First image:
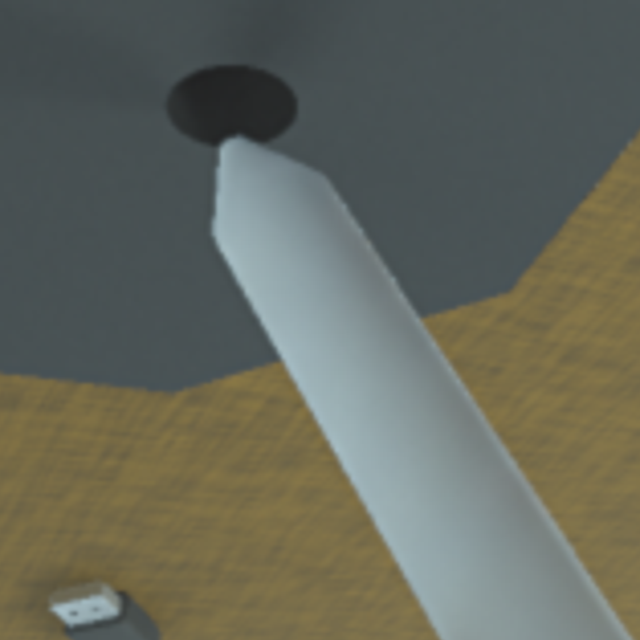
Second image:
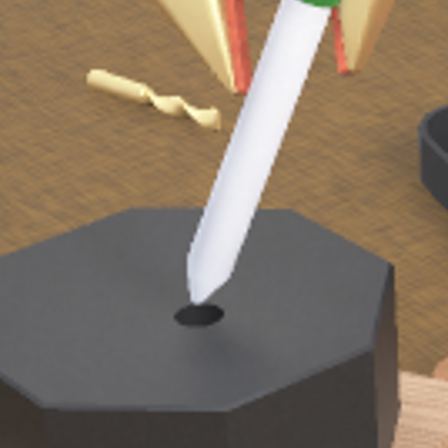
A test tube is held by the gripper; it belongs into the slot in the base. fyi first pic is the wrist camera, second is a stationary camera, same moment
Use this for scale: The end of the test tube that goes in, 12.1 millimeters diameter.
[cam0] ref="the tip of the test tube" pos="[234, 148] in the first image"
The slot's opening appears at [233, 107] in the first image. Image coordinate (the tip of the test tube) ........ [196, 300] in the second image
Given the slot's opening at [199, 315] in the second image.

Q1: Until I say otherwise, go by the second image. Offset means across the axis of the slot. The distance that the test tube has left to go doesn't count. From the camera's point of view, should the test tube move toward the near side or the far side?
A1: Toward the far side.

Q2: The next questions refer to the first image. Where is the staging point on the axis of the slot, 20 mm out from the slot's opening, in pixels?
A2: [229, 260]

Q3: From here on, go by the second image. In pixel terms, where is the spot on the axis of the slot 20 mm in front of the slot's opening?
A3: [192, 247]

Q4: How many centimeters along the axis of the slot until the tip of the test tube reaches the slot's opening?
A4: 0.49 cm

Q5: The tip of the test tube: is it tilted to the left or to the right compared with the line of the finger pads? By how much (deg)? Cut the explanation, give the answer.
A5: 37° left

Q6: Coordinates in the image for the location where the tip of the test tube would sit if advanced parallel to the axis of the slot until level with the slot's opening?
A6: [197, 317]

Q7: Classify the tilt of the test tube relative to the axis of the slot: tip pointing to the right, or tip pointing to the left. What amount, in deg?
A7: 22° left

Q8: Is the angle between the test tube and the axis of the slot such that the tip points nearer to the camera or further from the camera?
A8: Further

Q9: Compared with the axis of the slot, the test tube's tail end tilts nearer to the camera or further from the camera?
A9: Nearer

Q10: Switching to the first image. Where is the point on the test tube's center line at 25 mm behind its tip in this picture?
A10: [332, 308]

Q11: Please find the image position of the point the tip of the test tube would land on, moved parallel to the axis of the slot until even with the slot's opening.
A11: [235, 114]
